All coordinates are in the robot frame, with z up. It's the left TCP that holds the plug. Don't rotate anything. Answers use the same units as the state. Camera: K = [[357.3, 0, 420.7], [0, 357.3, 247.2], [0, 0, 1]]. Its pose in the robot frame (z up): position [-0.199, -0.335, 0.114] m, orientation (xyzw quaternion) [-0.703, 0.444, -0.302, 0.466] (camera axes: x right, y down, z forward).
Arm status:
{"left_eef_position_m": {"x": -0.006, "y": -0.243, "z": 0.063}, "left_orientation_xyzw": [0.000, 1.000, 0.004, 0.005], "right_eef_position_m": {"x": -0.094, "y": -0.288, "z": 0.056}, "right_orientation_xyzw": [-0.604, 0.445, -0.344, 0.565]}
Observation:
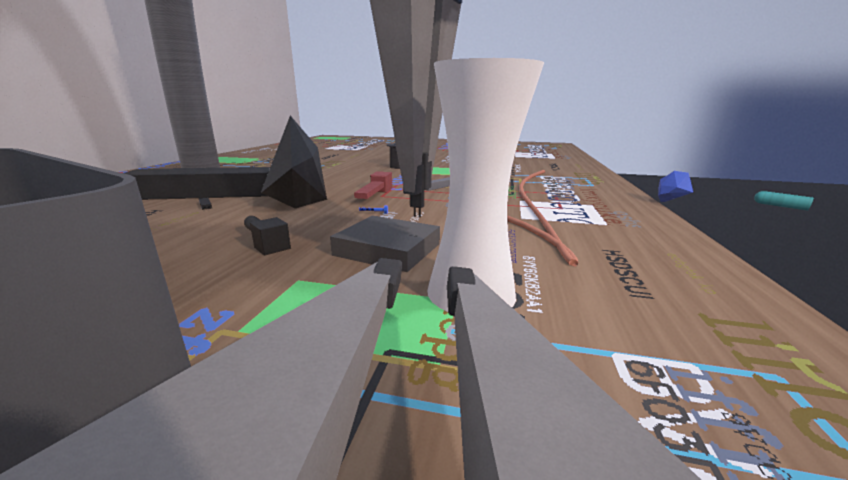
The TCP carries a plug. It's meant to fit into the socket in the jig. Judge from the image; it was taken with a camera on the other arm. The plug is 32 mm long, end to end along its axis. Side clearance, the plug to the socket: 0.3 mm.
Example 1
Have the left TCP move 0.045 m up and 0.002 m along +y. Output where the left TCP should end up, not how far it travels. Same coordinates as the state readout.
{"x": -0.006, "y": -0.241, "z": 0.108}
